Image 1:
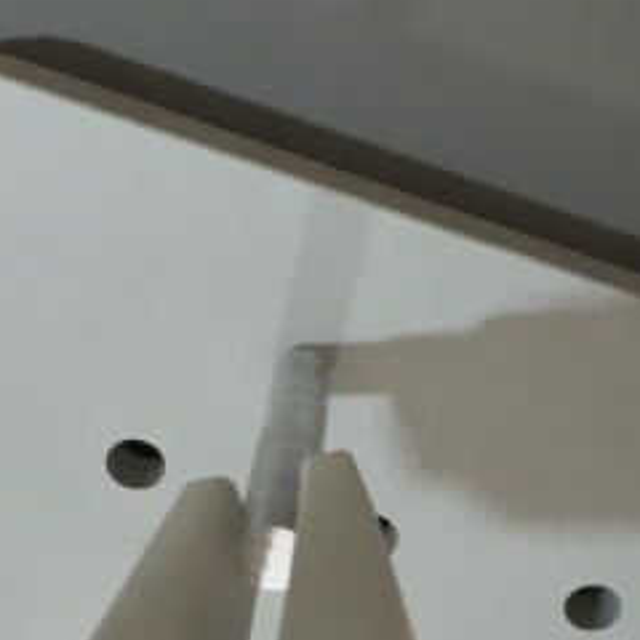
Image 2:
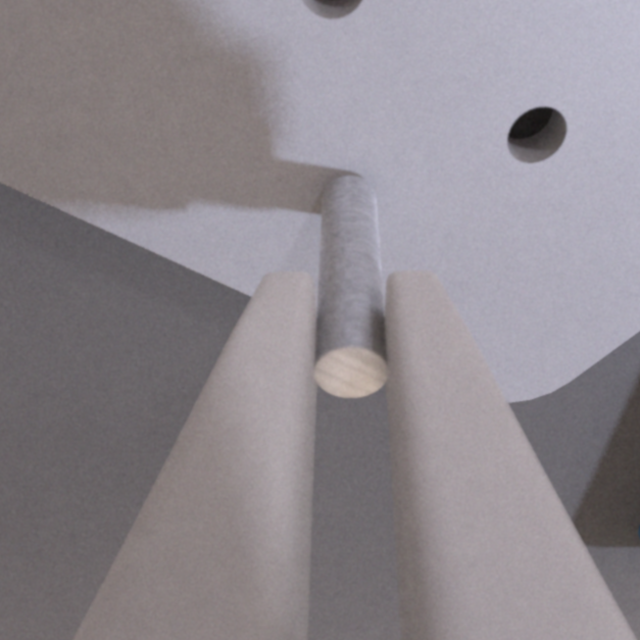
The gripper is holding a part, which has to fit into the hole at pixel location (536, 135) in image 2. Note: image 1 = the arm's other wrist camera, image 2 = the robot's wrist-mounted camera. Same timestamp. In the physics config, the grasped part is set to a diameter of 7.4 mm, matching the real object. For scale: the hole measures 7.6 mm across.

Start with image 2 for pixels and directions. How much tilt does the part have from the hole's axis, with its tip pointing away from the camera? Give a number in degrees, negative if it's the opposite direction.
+1
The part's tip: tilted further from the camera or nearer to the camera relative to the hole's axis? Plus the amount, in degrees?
further, 1 deg
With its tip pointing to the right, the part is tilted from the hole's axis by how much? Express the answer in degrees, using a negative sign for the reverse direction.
+1
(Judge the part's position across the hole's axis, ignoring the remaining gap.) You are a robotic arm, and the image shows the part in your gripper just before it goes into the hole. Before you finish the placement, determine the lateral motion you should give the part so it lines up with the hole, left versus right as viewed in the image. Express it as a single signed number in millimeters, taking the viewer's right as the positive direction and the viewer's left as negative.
+25.6 mm
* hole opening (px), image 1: [135, 464]
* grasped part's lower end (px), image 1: [301, 375]
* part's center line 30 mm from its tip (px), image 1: [274, 543]
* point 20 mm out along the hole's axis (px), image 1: [91, 574]
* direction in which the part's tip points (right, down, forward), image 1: [0.00, -0.36, 0.93]
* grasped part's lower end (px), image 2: [349, 200]
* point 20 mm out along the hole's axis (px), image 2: [581, 225]
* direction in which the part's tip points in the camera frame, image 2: [-0.02, -0.73, 0.68]
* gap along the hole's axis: 1.2 mm
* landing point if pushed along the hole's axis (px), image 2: [349, 195]
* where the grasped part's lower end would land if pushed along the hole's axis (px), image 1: [302, 370]
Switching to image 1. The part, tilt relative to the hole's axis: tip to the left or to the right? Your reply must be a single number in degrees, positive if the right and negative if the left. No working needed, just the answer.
-1
